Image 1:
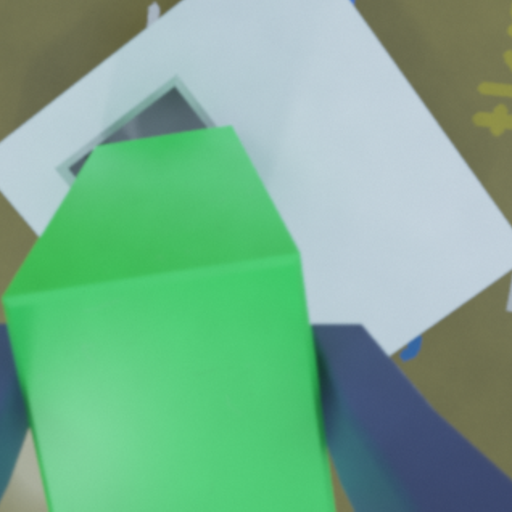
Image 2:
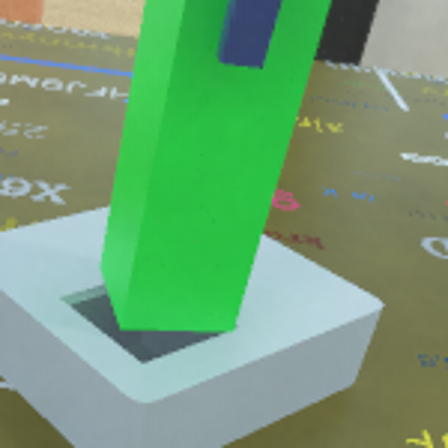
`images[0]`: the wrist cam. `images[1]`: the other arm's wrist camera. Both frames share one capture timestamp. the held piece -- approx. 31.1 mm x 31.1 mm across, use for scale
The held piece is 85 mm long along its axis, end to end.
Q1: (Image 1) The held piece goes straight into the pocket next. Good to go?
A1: No. Turn the held piece 28.5° anticlockwise, as seen from its back end. Shift the held piece 2.7 mm to the left and 3.8 mm toward the top of the picture. Then push it straight in.
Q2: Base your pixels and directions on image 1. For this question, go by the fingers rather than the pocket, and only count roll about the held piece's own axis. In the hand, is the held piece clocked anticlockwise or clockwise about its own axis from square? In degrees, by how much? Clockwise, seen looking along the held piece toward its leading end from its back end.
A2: 9.1° anticlockwise
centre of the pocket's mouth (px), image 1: (162, 181)
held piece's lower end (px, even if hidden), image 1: (174, 200)
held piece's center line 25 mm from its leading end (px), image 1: (174, 234)
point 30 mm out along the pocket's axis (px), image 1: (163, 216)
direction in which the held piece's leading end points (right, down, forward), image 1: [0.00, -0.17, 0.98]
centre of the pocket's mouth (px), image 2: (148, 312)
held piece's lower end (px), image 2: (163, 300)
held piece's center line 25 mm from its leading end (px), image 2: (181, 219)
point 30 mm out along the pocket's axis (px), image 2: (167, 213)
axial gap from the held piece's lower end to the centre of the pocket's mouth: 2.6 mm
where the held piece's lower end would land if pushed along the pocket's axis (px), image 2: (161, 308)
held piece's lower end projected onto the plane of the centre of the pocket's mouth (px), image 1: (174, 197)
